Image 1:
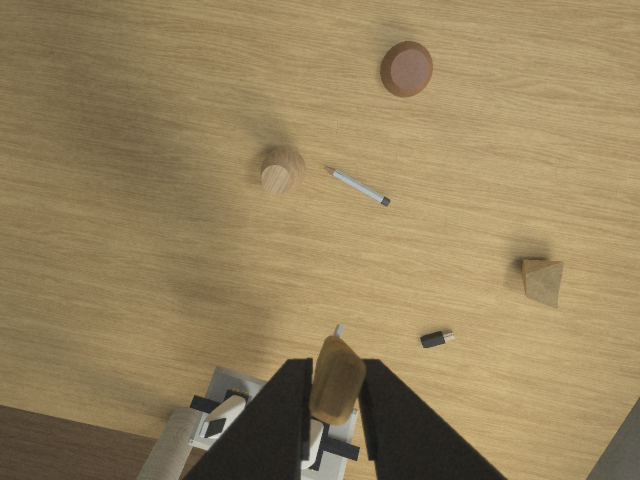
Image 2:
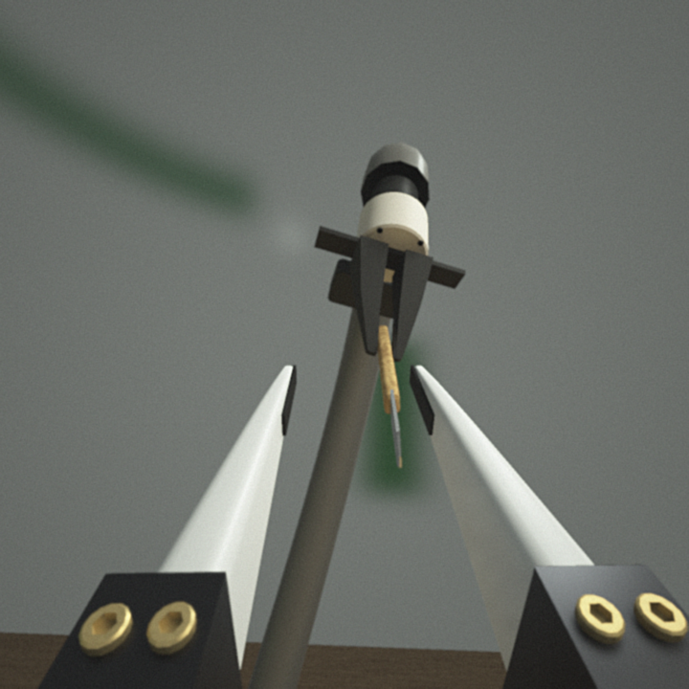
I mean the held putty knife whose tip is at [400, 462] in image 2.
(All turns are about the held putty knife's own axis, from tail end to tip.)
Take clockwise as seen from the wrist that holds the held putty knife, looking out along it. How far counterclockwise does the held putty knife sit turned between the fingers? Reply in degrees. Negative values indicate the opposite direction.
-22
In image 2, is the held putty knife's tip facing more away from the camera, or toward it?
Toward
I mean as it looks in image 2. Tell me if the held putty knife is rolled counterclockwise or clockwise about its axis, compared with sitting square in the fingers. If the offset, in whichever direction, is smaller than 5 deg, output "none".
Counterclockwise
